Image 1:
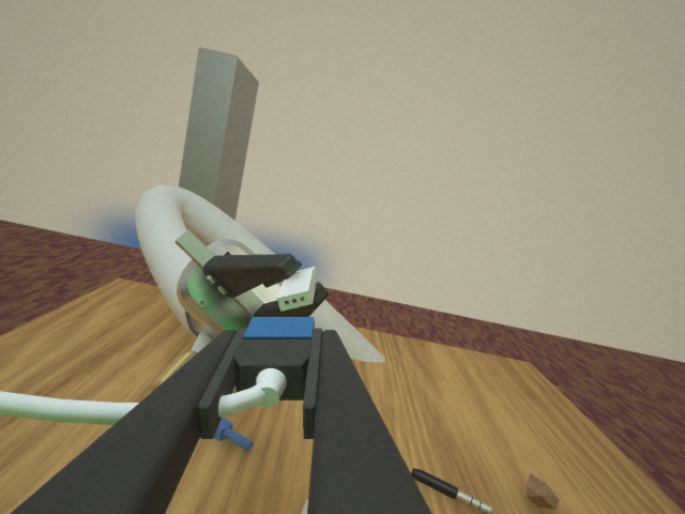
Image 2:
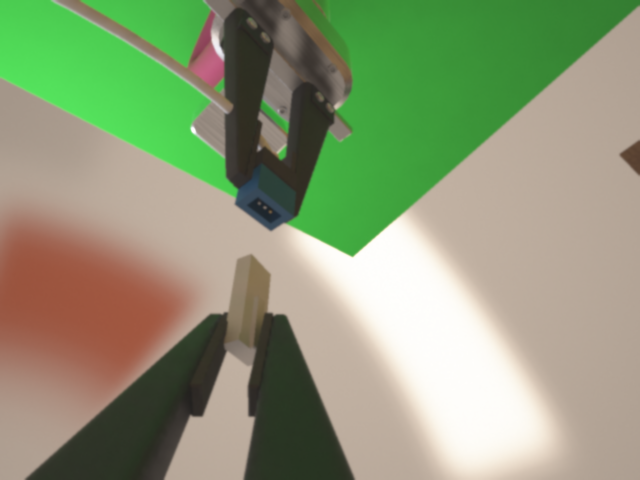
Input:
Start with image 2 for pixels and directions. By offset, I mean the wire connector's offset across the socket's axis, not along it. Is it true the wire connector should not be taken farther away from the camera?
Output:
Yes
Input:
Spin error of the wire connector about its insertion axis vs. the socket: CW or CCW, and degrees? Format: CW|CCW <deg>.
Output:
CW 14
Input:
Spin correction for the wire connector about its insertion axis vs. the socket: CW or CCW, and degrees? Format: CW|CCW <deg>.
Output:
CCW 14
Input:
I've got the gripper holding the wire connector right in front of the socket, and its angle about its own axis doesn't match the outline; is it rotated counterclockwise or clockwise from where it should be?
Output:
It's rotated 14° clockwise from where it should be.
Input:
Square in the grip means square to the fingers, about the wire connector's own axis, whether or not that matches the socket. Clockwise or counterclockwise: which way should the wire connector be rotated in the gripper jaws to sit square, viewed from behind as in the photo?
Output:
Clockwise
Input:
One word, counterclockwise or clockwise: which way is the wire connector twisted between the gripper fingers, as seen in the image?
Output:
counterclockwise
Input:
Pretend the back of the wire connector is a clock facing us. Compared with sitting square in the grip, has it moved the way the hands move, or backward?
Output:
It has moved backward, 29°.
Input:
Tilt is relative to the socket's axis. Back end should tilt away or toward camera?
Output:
away
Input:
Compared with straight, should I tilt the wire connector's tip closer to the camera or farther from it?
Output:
Closer to the camera.
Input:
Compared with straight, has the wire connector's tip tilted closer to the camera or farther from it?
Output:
Farther from the camera.
